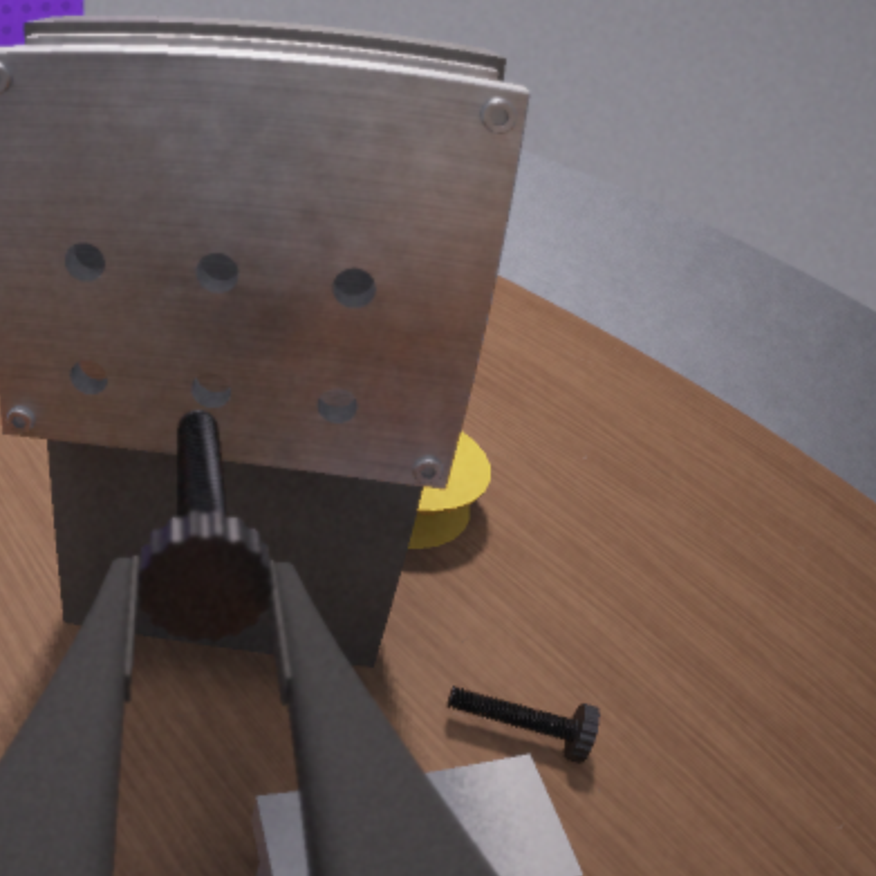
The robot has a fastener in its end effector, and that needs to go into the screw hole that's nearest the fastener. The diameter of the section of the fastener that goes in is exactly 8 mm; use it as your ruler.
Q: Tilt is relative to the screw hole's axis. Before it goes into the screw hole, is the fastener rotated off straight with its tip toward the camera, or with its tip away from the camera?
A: It's rotated with its tip away from the camera.
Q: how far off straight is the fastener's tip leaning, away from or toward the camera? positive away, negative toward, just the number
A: +7°
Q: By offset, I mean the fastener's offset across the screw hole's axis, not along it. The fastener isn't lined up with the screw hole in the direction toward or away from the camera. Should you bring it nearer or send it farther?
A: Farther
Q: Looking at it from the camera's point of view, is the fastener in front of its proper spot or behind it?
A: front
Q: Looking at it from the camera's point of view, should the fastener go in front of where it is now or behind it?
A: behind
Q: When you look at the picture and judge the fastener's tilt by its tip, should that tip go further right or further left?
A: The tip should go further right.
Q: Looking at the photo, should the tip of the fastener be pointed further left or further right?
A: It should be pointed further right.
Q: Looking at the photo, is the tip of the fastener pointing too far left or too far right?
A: It's pointing too far left.
